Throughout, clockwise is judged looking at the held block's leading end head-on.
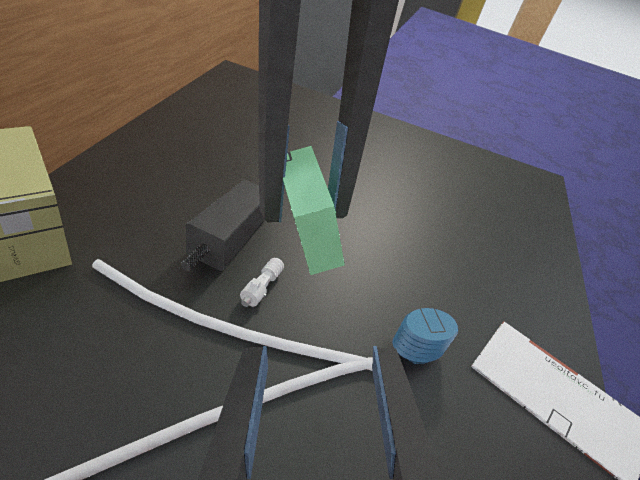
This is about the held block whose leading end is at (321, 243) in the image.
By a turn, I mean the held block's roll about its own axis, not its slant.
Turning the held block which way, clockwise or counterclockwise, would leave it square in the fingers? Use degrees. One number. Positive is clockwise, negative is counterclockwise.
21
